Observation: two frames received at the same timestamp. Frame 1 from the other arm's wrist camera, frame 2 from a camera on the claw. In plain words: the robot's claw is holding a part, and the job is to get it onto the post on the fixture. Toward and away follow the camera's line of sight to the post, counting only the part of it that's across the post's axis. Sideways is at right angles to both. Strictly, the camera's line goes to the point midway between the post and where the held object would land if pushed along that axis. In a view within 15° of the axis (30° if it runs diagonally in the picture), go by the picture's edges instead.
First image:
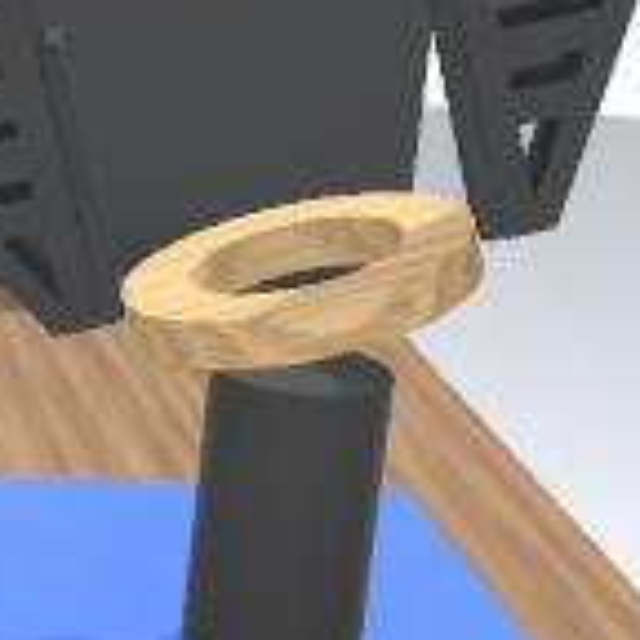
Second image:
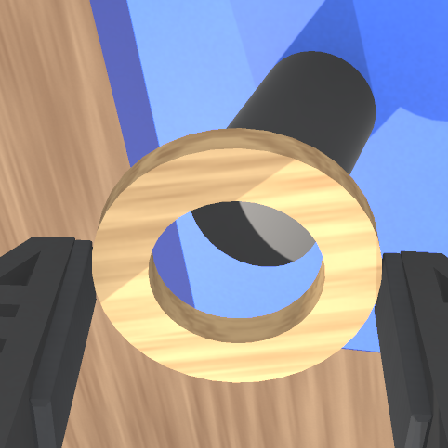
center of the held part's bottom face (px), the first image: [307, 302]
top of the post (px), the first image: [302, 366]
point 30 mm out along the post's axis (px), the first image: [339, 54]
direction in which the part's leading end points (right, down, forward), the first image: [0.23, 0.94, 0.24]
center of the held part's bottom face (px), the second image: [237, 252]
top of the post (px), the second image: [253, 209]
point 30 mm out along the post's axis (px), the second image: [155, 365]
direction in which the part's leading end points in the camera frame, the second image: [0.02, -0.60, 0.80]
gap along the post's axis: 5 mm
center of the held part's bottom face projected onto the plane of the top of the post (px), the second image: [252, 228]
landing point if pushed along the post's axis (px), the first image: [300, 357]
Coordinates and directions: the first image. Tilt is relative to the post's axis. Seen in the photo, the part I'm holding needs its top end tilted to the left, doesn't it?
No
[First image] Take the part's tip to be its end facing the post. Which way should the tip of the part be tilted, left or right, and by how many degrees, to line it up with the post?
Left, 18 degrees
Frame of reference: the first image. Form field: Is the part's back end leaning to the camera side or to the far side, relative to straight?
The back end leans 4° to the camera side.
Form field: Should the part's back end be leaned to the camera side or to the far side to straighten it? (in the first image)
The back end should be leaned 4° to the far side.
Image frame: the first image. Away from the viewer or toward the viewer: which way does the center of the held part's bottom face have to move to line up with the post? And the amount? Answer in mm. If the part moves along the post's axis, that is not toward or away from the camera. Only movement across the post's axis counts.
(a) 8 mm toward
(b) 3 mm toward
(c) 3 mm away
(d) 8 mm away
b
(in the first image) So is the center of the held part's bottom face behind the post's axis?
yes
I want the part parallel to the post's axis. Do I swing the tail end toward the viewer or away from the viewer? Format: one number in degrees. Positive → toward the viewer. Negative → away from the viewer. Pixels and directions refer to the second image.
-9
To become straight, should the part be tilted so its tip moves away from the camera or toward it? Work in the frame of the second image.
It should be tilted so its tip moves toward the camera.
